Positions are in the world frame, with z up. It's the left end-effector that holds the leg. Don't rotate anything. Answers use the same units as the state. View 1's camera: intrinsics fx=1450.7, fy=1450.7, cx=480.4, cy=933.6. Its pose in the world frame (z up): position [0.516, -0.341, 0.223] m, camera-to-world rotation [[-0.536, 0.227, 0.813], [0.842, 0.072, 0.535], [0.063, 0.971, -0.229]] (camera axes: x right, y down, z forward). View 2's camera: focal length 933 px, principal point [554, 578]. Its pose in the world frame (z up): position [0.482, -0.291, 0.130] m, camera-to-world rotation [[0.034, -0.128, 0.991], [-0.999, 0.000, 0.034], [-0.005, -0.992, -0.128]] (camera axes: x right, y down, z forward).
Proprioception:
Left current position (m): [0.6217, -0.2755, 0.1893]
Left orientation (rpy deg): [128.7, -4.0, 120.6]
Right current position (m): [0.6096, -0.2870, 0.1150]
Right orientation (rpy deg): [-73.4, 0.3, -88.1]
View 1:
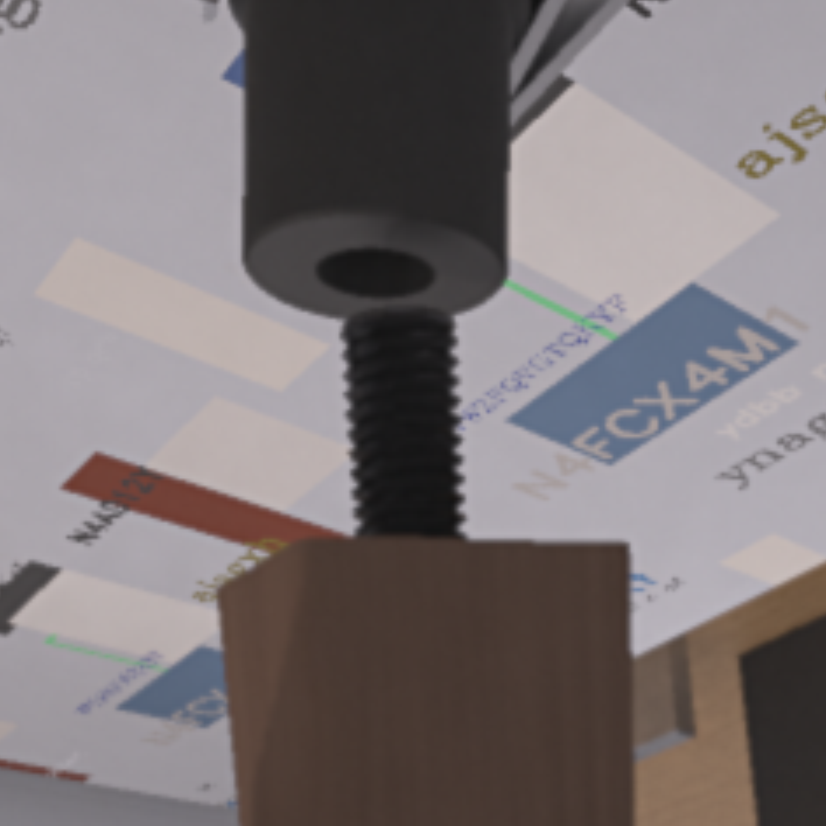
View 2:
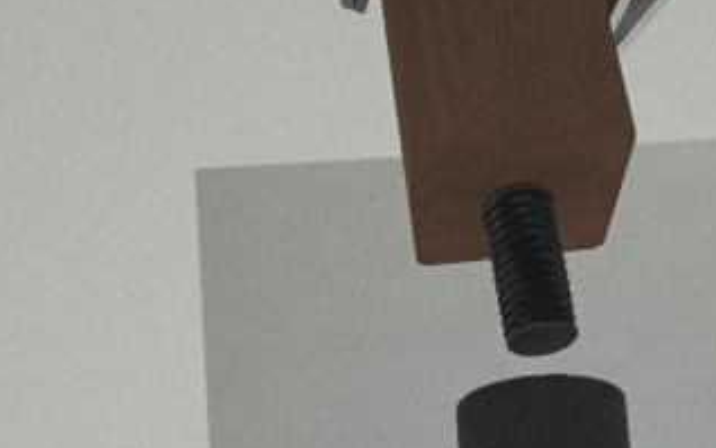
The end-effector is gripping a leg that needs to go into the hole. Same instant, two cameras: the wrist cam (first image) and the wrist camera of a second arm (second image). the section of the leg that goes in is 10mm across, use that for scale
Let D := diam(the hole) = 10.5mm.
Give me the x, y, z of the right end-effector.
[0.6096, -0.2870, 0.1150]
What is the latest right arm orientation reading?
[-73.4, 0.3, -88.1]
